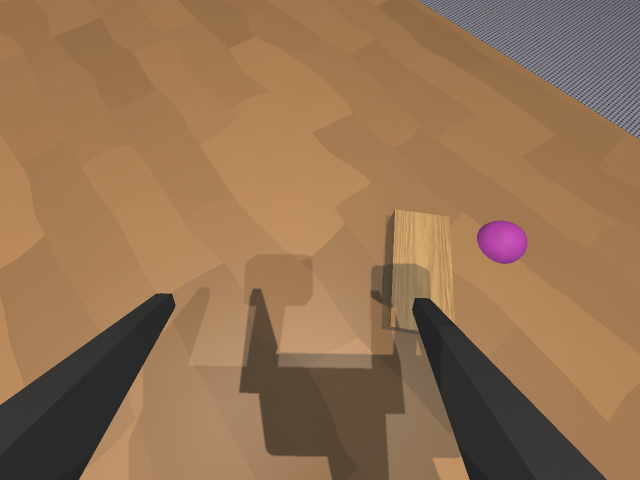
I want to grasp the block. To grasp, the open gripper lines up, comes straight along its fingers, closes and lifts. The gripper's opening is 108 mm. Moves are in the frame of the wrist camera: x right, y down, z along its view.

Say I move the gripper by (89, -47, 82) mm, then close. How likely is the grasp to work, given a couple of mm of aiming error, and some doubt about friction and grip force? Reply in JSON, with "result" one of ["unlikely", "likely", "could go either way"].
{"result": "could go either way"}

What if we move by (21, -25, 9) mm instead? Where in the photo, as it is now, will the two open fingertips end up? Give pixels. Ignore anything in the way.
(228, 242) and (449, 247)

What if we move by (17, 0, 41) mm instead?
(240, 283) and (417, 287)

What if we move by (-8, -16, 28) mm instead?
(188, 258) and (381, 262)

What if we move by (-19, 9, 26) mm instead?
(166, 304) and (362, 307)

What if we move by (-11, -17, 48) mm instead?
(199, 254) and (368, 257)

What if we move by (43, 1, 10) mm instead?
(274, 296) and (494, 300)

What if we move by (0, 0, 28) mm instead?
(201, 287) and (395, 291)
